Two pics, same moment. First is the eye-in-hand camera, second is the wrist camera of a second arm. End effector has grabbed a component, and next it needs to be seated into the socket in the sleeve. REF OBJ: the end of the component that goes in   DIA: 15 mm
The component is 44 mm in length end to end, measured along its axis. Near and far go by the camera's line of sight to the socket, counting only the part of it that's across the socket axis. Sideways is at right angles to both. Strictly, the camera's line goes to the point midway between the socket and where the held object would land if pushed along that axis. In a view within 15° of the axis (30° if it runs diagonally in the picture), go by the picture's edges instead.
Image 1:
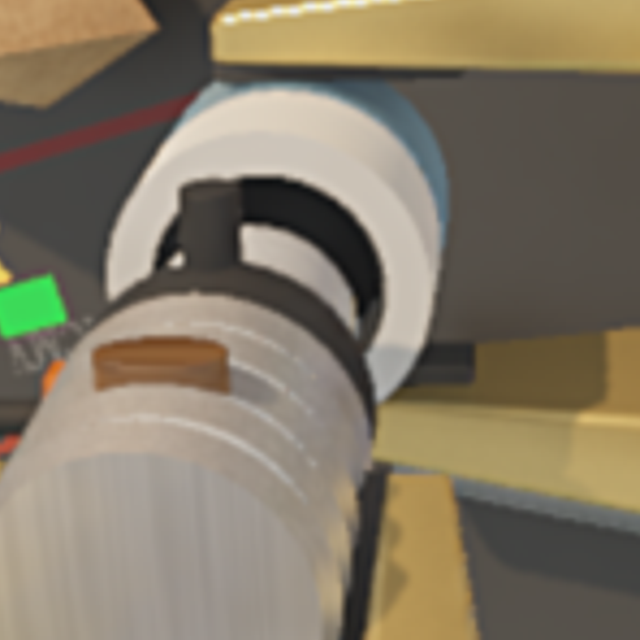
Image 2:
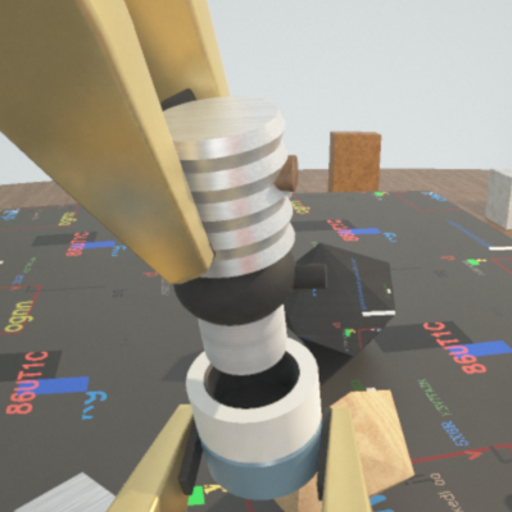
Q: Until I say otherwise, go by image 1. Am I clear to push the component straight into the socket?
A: Yes. It's lined up and straight, so slide it straight in.

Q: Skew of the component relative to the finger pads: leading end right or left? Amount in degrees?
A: 0°
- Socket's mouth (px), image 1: [267, 288]
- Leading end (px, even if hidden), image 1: [255, 320]
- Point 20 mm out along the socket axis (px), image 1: [226, 393]
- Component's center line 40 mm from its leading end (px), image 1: [157, 582]
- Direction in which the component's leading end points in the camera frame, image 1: [0.08, -0.26, 0.96]
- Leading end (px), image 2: [246, 348]
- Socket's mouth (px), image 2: [251, 374]
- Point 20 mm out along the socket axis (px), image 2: [237, 286]
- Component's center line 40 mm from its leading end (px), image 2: [214, 139]
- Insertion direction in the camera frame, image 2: [0.05, 0.82, 0.57]
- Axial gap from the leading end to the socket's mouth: 0.6 cm
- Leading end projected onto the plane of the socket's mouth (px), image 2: [250, 374]
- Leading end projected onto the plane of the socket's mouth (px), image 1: [268, 289]
